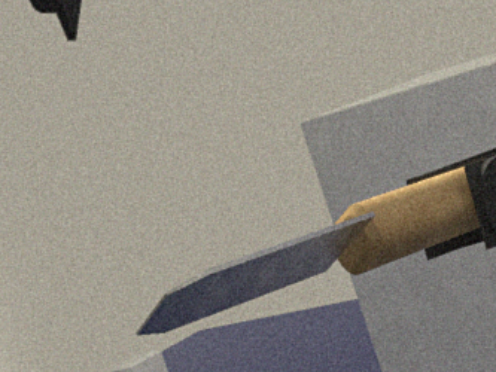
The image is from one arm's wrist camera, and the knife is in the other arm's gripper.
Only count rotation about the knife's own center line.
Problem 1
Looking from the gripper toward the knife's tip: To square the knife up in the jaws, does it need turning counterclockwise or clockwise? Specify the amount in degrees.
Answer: 25° counterclockwise
